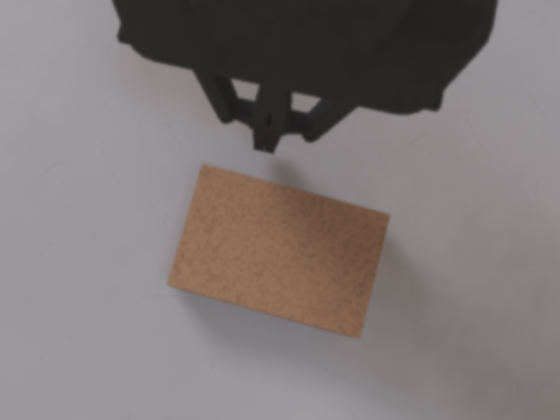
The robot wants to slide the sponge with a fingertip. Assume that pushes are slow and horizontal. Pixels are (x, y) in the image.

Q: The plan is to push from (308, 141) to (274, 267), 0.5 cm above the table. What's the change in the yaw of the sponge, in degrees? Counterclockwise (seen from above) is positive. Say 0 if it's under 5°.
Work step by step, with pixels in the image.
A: In the image, it goes mostly down.
The center of mass is at (277, 251).
The push's line passes through the center of mass.
Pushing down, through the center of mass, slides it with almost no turn.
Answer: 0
